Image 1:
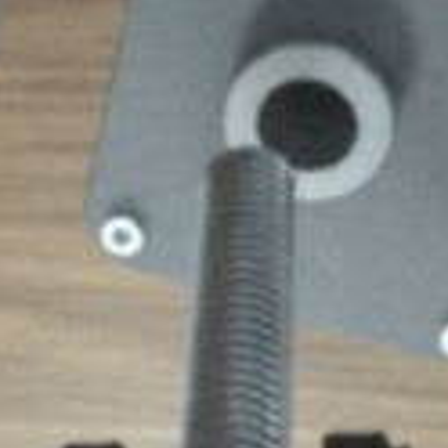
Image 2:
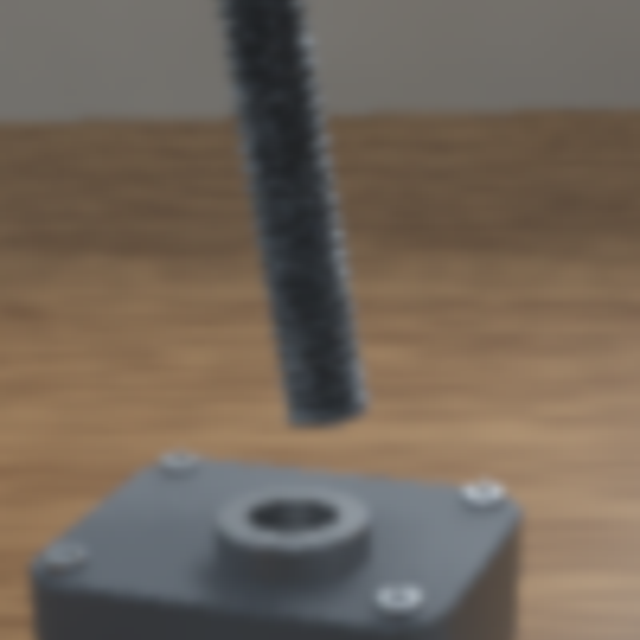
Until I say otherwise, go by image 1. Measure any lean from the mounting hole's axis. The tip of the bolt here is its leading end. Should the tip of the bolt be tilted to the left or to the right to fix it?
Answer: The tip should be tilted to the right.
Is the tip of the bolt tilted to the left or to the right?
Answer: The tip is tilted to the left.
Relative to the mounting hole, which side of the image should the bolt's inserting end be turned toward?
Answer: Right
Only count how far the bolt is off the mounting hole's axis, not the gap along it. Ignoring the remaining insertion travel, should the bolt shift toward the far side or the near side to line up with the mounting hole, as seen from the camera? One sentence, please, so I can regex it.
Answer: It should shift toward the near side.
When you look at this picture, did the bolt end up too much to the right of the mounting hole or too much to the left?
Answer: left
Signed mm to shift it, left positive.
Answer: -4 mm
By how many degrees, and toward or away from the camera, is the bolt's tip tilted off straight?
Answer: 2 degrees, away from the camera.
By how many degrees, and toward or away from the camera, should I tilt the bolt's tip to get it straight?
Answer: 2 degrees, toward the camera.
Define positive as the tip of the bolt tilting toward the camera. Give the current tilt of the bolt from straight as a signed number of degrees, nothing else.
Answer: -2
